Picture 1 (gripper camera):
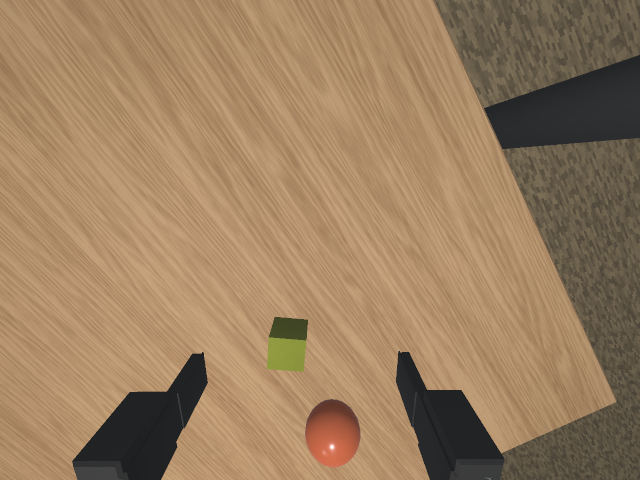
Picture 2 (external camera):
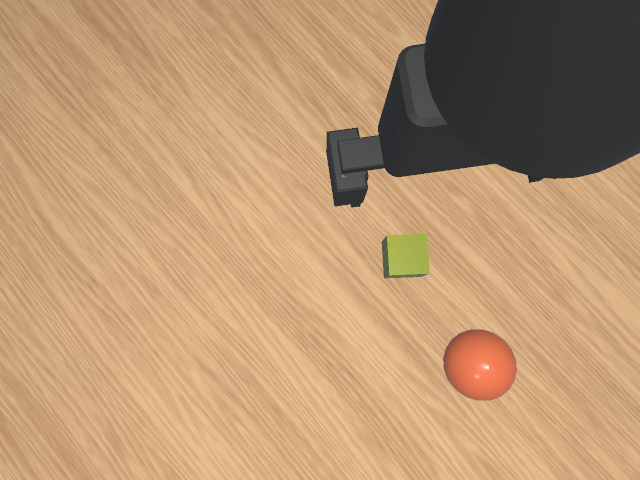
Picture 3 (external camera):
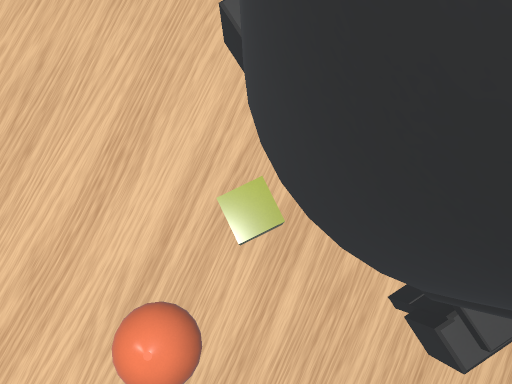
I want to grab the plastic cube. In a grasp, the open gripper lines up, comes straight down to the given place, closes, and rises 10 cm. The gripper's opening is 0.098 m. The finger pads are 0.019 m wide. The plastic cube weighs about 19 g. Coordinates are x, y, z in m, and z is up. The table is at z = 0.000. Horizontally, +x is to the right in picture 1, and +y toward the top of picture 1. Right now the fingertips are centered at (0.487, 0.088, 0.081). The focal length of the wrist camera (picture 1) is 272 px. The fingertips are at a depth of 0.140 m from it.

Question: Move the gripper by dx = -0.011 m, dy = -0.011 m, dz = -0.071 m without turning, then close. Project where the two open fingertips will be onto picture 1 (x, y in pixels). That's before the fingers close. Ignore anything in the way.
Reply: (230, 314) and (356, 313)

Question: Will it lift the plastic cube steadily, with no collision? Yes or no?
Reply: No

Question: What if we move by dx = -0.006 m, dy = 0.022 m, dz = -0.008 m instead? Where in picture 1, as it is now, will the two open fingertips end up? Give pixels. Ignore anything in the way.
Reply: (195, 320) and (383, 319)

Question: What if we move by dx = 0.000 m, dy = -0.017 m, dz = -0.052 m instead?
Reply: (237, 335) and (375, 334)

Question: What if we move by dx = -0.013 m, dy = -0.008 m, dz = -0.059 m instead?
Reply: (222, 318) and (356, 318)

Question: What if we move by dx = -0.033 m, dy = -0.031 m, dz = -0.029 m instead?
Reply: (178, 375) and (330, 374)

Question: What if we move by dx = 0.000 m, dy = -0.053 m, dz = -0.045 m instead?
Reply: (239, 384) and (374, 383)

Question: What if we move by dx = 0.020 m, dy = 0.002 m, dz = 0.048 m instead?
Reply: (206, 464) and (494, 462)
